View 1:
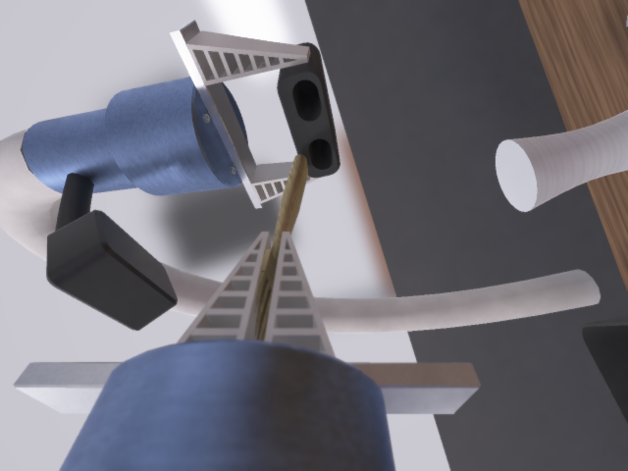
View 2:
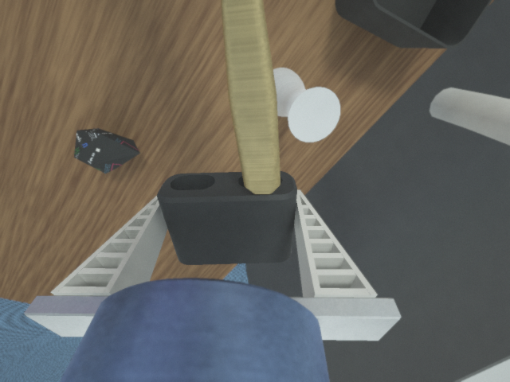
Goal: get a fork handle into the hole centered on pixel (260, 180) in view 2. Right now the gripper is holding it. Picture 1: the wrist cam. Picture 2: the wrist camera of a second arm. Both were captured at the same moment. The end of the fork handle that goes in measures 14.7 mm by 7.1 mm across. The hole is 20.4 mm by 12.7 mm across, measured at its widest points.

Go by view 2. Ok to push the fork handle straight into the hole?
Not yet. Swing the fork handle's back end 4° right and 7° away from the camera, pivoting on its leading end. Twist it 7° counterclockwise, as seen from its back end. Move the fork handle 11.4 mm away from the camera. Then guide it straight in.
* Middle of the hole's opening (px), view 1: [321, 155]
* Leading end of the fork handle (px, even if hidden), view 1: [302, 162]
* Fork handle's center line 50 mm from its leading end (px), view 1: [286, 219]
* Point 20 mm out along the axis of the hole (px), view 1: [322, 175]
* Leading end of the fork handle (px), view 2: [263, 190]
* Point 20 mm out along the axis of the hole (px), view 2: [259, 138]
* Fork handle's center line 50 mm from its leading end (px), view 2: [247, 52]
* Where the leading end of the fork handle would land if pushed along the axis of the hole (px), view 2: [263, 194]
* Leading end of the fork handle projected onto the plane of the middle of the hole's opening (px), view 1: [302, 160]

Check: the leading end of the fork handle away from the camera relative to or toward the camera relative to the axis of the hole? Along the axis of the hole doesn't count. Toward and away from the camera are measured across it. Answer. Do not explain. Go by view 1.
Away
